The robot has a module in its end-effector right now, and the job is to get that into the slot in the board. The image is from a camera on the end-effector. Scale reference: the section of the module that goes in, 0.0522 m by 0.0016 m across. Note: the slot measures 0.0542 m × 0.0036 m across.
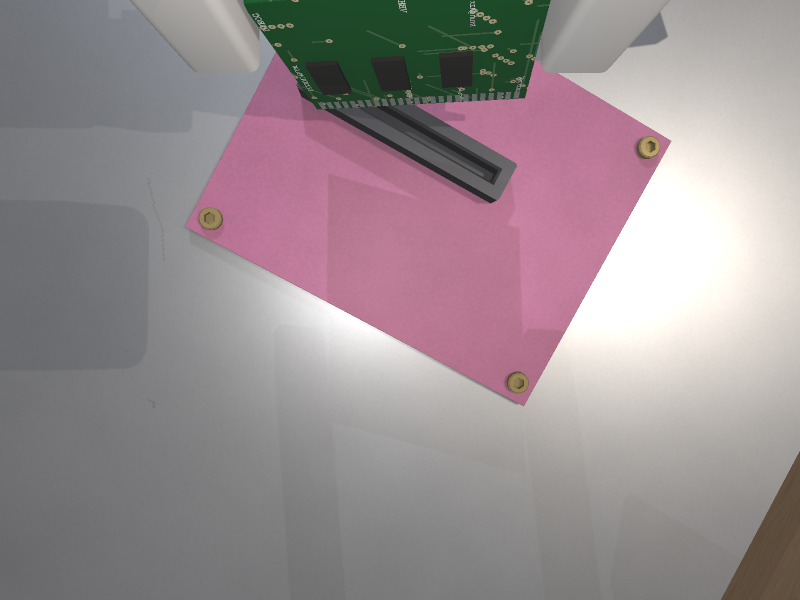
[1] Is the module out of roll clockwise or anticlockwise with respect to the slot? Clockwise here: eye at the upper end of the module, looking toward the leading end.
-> Anticlockwise

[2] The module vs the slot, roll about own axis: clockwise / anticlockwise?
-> Anticlockwise

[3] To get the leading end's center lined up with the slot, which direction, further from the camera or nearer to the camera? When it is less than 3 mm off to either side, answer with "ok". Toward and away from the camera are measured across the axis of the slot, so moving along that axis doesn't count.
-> Nearer

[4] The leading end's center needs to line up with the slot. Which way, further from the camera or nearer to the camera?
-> Nearer

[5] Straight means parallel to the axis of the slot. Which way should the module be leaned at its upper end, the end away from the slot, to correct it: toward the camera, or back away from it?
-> Toward the camera

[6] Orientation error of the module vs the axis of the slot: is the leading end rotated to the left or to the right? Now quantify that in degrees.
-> Right, 12°

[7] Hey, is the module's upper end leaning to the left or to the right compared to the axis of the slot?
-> Left

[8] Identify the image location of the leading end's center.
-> [418, 101]

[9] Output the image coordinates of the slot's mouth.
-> [408, 126]

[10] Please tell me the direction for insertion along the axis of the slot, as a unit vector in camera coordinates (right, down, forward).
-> [-0.05, -0.07, 1.00]

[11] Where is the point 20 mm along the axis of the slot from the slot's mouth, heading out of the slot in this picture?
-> [414, 100]

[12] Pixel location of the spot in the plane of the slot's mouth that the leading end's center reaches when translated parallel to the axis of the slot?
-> [415, 111]

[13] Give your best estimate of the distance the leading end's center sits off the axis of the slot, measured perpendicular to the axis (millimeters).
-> 4 mm
